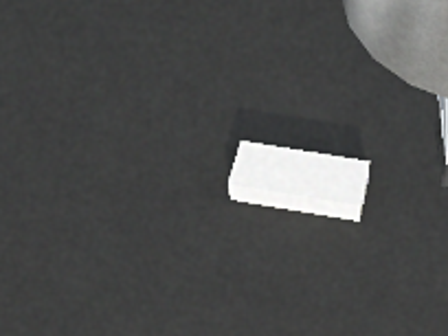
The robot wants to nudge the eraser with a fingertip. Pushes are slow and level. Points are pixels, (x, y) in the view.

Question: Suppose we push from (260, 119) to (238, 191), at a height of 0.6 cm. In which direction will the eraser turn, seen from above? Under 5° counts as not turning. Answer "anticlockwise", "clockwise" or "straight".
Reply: anticlockwise

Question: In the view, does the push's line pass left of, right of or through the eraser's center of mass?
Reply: Left of it

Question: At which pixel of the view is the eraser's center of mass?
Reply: (299, 180)

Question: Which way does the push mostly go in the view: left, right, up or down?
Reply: down
